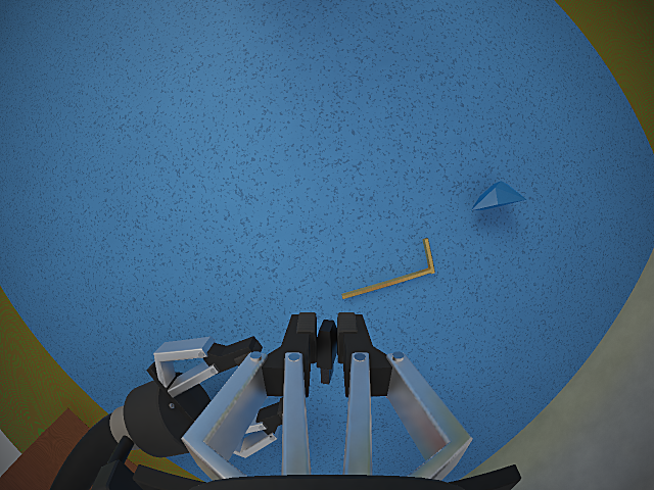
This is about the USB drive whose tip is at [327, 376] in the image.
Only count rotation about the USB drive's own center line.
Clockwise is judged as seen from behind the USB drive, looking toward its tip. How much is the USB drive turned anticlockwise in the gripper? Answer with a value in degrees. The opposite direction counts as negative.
-13
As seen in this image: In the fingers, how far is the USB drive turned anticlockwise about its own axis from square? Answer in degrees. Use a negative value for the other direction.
-13
